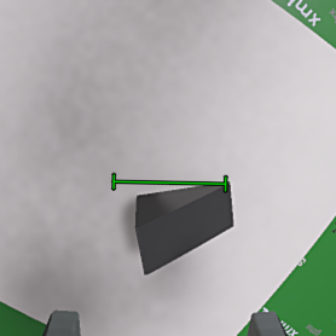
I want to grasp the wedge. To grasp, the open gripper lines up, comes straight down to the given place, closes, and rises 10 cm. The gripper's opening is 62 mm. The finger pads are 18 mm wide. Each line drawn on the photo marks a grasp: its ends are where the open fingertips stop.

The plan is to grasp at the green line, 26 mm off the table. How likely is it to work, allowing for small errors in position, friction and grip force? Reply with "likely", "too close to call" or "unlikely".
unlikely
